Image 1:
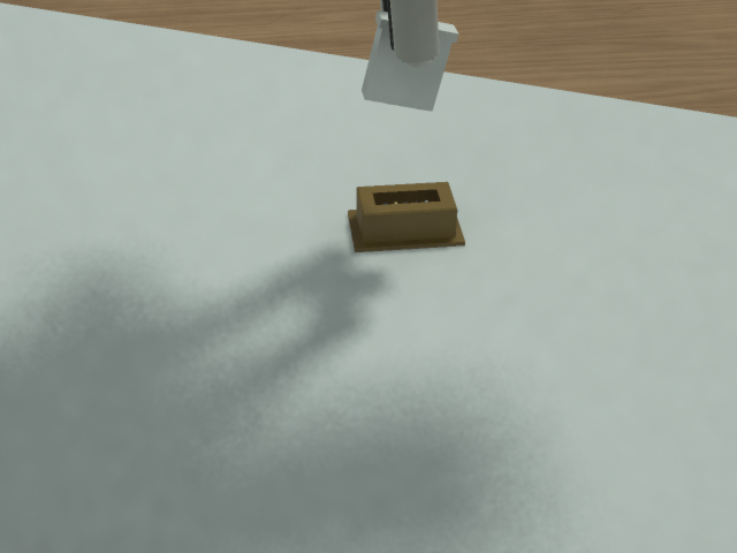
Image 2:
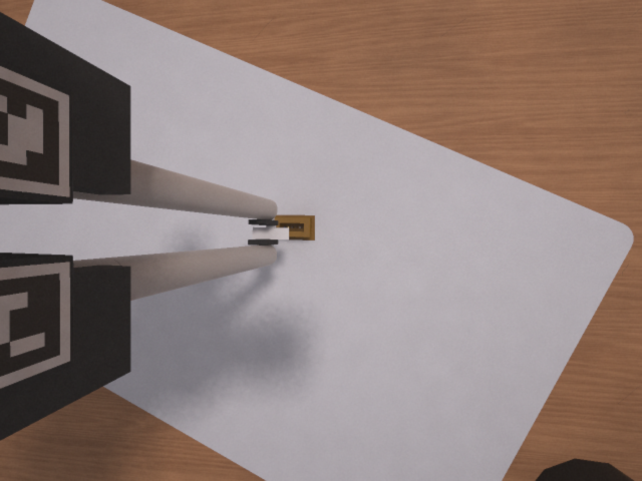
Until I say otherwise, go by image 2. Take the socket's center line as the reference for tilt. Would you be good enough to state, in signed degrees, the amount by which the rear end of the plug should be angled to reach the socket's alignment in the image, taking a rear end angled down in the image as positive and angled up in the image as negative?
+5°
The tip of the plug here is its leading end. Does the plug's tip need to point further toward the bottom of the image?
No
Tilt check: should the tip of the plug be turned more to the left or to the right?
right
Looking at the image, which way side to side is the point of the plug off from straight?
Left
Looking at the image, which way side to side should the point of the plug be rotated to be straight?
Right
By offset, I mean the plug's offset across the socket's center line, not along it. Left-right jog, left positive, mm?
-4 mm
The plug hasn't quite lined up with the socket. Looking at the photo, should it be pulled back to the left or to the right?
It should be pulled back to the right.
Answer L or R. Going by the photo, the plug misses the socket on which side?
L
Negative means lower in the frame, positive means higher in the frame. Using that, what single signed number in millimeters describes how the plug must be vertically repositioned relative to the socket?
+5 mm
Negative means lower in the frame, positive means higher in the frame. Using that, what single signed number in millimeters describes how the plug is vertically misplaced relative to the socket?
-5 mm
